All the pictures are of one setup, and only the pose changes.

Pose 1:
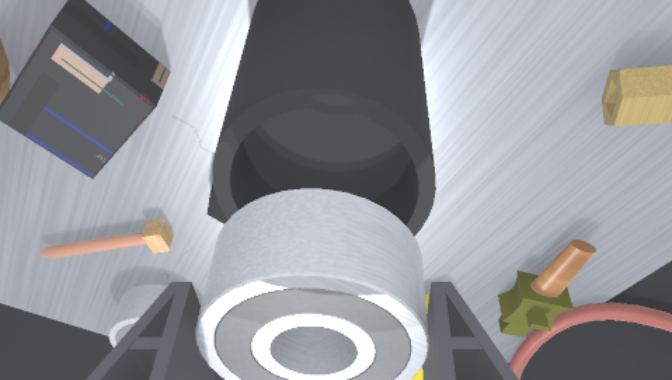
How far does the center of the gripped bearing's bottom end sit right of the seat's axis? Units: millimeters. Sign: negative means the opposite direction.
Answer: 0.0
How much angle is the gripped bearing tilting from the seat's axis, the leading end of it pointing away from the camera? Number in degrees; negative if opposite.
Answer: 0
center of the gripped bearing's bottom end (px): (319, 271)

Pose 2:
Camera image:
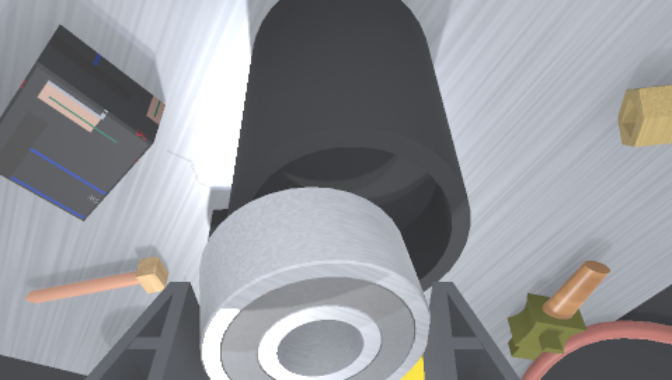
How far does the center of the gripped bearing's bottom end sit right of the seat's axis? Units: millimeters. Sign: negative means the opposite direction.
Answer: -7.6
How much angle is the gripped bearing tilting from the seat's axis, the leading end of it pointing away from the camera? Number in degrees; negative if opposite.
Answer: +3
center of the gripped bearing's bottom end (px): (306, 275)

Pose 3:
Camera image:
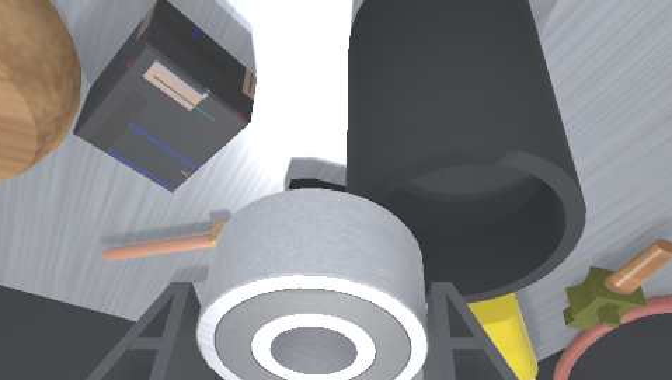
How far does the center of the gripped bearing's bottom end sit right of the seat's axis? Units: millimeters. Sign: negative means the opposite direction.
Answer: -24.6
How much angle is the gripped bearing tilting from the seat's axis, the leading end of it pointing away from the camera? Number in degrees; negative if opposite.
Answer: +6
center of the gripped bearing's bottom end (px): (319, 271)

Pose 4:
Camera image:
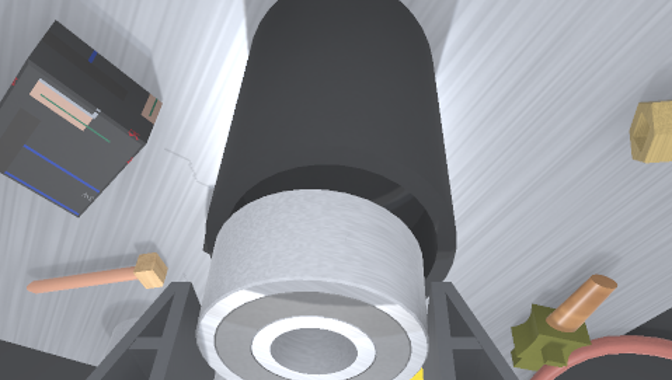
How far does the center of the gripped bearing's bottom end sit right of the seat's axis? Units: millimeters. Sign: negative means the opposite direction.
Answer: -1.9
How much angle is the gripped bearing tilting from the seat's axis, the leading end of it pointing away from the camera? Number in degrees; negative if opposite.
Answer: -2
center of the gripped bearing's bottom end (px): (319, 270)

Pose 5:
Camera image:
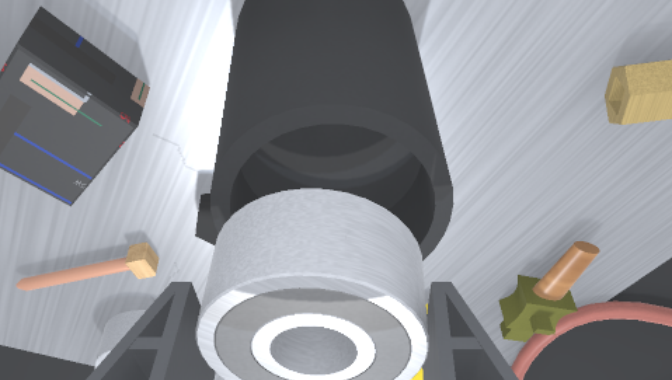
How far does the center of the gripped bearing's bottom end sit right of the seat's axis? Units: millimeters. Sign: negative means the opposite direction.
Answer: -2.8
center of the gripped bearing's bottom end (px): (319, 271)

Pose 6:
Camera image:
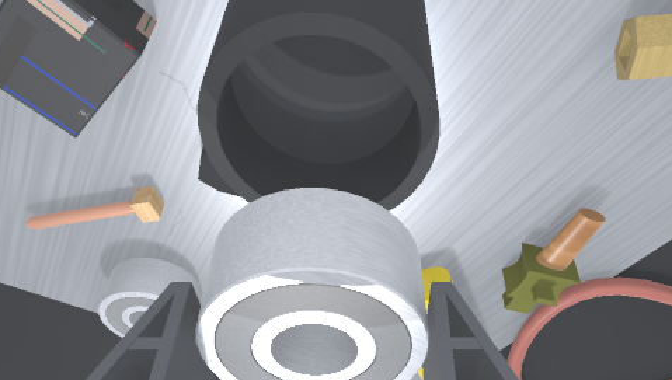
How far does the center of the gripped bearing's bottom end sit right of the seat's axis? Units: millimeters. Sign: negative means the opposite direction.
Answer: +1.4
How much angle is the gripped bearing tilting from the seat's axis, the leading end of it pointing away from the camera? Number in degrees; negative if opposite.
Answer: +3
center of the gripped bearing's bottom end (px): (318, 272)
